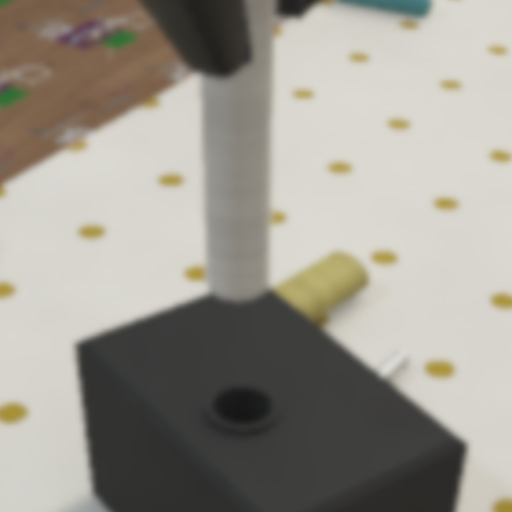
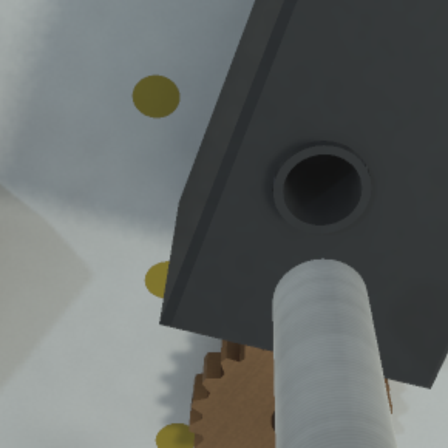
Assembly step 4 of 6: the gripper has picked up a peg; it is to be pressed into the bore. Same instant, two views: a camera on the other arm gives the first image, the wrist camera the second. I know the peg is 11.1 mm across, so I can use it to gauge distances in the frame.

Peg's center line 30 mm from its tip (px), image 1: (237, 113)
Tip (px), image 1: (238, 285)
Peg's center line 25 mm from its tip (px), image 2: (336, 444)
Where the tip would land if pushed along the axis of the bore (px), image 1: (238, 412)
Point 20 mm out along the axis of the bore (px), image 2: (334, 260)
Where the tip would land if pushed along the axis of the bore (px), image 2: (307, 193)
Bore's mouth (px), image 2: (322, 190)
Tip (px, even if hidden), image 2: (320, 297)
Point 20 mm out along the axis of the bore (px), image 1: (243, 315)
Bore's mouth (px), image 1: (242, 405)
